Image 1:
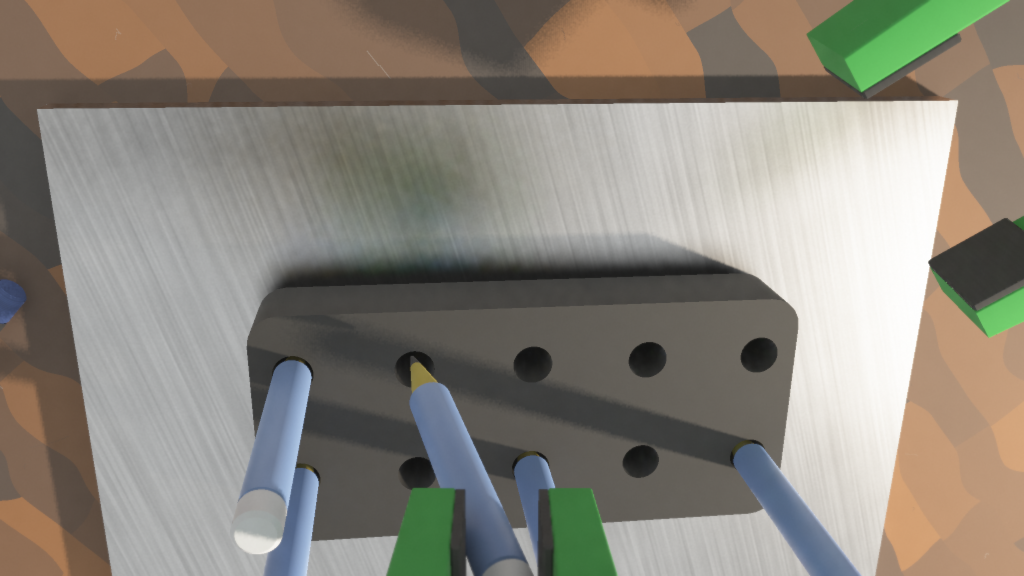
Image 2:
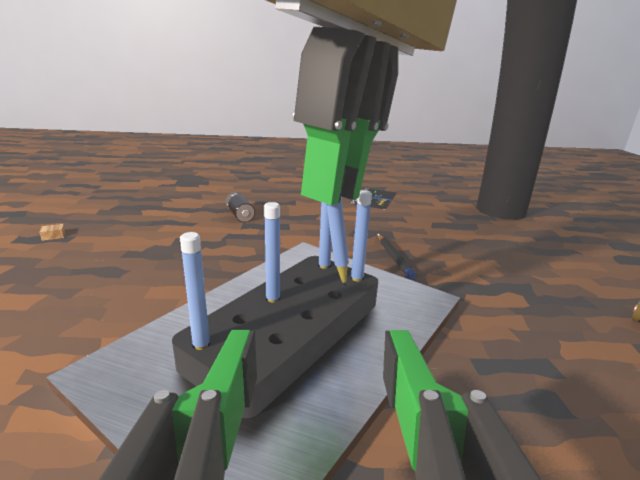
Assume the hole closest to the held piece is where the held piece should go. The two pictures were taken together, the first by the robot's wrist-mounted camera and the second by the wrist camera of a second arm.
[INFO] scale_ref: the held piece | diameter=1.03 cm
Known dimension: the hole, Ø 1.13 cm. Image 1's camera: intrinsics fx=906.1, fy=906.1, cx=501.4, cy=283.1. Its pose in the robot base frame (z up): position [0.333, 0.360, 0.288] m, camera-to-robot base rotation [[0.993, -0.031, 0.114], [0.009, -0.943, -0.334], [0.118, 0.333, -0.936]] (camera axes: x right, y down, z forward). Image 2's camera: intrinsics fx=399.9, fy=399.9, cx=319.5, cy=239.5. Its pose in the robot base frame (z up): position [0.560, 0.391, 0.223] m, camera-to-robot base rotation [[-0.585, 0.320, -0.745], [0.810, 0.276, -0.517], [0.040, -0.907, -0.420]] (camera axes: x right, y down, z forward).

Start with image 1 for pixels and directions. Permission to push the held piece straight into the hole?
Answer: Not yet. Tilt the held piece's back end 10° left and 6° toward the camera, pivoting on its leading end. Shift the held piece 8.0 mm away from the camera. Then guide it straight in.
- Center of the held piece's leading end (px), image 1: [412, 357]
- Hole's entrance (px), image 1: [414, 369]
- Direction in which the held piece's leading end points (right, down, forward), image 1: [-0.28, -0.40, 0.87]
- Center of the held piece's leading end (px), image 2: [344, 287]
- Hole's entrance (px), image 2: [334, 294]
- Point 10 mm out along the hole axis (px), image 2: [335, 283]
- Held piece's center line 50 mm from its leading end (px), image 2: [337, 229]
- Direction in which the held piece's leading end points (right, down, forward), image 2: [0.13, 0.86, 0.49]
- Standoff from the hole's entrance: 9.5 mm
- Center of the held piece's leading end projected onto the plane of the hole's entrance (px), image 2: [344, 298]
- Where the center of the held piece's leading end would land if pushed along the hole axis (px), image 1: [411, 343]

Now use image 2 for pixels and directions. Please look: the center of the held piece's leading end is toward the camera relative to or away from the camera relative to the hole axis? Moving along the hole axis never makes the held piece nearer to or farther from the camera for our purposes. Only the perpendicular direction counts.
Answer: Toward

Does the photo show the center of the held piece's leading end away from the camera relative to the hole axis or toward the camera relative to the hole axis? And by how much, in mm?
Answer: Toward, 3.5 mm

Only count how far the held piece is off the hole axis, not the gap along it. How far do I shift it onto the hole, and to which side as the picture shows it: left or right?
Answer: 7.2 mm to the left

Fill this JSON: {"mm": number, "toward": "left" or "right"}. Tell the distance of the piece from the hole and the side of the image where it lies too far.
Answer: {"mm": 7.2, "toward": "right"}
